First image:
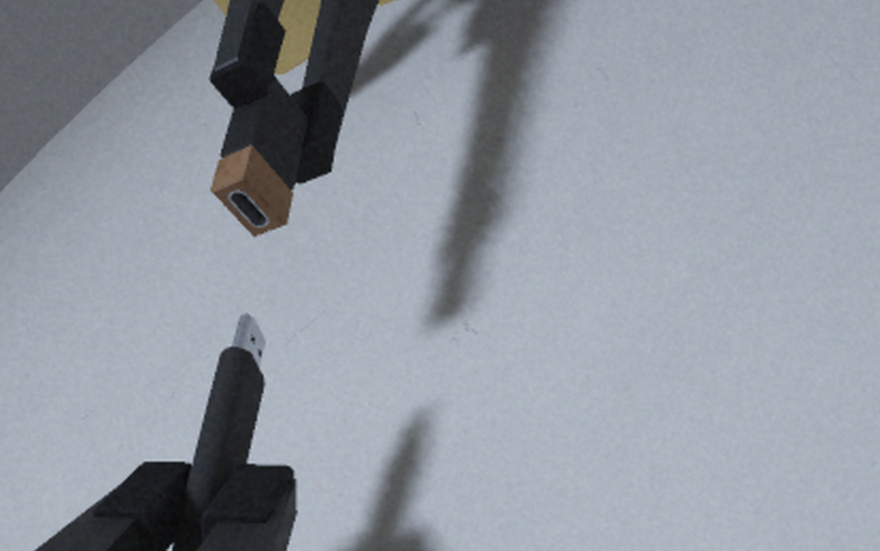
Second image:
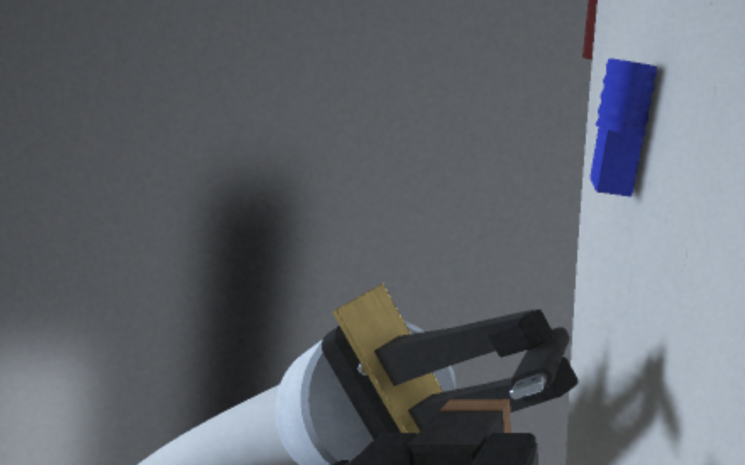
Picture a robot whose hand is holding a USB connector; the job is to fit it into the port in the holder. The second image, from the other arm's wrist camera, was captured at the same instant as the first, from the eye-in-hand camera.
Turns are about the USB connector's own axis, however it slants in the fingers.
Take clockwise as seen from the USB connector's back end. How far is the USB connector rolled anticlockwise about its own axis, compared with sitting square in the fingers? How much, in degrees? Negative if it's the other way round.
7
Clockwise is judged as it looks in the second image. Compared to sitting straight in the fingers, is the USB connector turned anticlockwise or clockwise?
Clockwise
